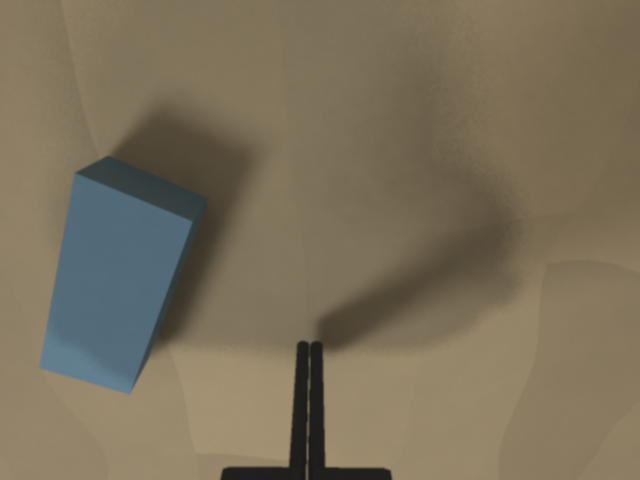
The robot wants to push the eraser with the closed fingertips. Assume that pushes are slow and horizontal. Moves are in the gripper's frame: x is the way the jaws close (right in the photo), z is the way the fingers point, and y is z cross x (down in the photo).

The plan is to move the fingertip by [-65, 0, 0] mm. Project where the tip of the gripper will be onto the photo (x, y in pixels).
[77, 355]

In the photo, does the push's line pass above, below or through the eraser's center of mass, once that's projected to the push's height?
Below it

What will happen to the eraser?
It slides, and turns clockwise by about 35° (seen from above).

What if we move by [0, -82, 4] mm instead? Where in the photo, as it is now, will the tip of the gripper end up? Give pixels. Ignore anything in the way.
[317, 18]
